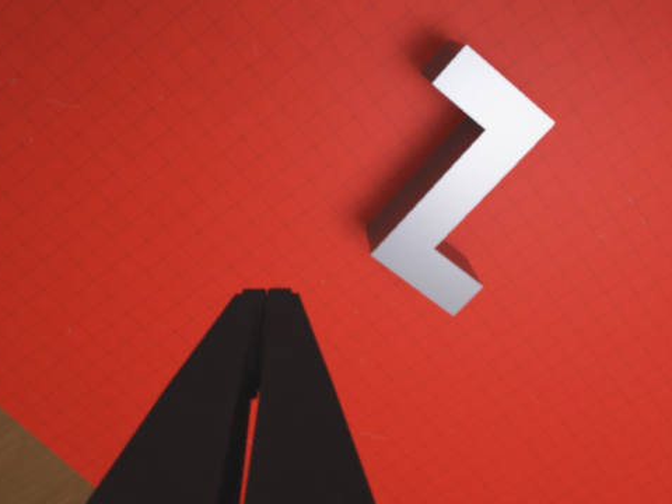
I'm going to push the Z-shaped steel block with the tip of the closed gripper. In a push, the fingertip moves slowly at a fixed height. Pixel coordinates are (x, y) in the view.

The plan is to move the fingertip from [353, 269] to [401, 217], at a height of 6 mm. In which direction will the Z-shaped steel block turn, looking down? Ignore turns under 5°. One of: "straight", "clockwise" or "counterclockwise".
straight
